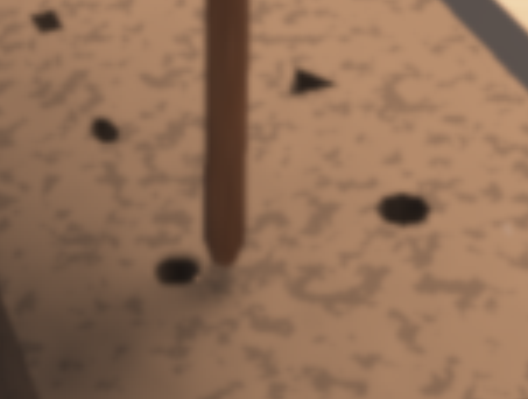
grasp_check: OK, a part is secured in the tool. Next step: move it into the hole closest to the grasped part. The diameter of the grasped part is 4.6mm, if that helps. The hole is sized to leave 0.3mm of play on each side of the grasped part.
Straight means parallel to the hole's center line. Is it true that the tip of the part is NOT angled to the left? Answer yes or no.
no
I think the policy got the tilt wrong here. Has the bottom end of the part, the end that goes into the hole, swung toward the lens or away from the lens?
away
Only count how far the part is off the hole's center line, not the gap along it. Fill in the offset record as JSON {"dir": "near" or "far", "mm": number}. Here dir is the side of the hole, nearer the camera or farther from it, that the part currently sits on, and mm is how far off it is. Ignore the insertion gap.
{"dir": "near", "mm": 2.7}
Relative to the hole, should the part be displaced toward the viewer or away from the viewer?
Away from the viewer
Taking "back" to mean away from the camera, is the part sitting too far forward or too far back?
too far forward
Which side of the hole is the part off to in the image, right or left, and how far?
Right, 5.3 mm
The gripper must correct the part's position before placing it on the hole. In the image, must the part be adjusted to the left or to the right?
To the left
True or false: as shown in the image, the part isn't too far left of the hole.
True
